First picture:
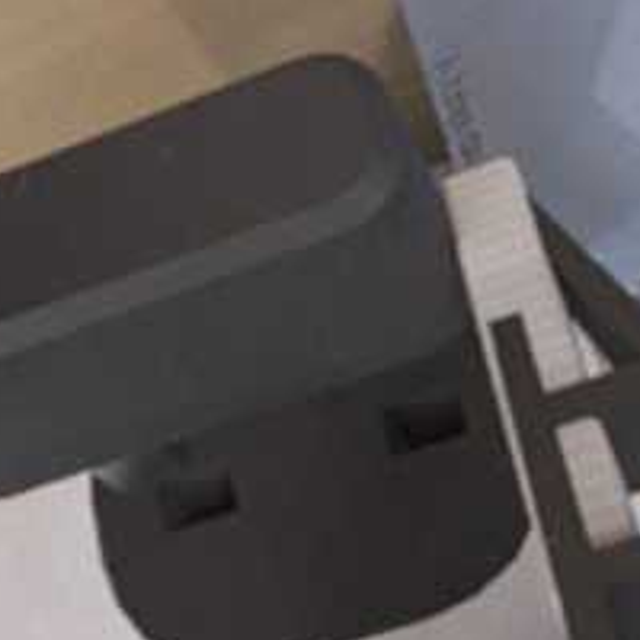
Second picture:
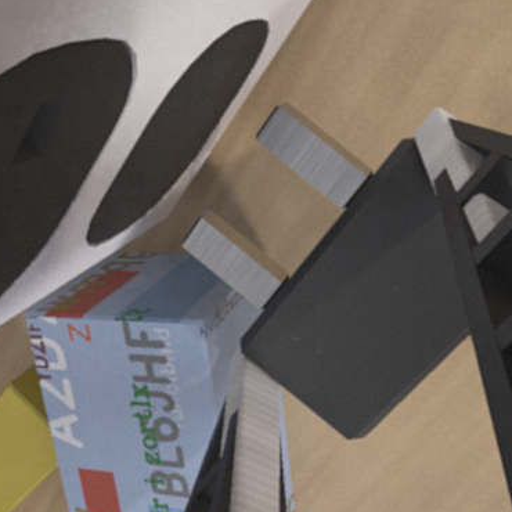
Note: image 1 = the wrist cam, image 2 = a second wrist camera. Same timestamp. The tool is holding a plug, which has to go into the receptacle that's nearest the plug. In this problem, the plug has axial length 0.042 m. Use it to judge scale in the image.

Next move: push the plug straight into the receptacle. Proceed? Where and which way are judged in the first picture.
Yes. It's lined up and straight, so slide it straight in.
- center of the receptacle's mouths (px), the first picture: [307, 459]
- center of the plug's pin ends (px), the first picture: [272, 424]
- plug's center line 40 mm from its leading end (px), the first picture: [79, 235]
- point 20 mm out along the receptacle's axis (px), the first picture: [233, 387]
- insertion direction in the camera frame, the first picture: [0.33, 0.42, 0.85]
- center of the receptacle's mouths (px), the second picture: [180, 136]
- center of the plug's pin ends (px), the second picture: [230, 175]
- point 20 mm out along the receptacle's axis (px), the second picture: [281, 218]
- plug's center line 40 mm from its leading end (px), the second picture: [434, 340]
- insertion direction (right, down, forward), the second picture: [-0.78, -0.63, 0.03]
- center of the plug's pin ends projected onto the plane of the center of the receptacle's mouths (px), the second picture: [181, 135]
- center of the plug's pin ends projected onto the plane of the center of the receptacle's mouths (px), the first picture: [305, 457]
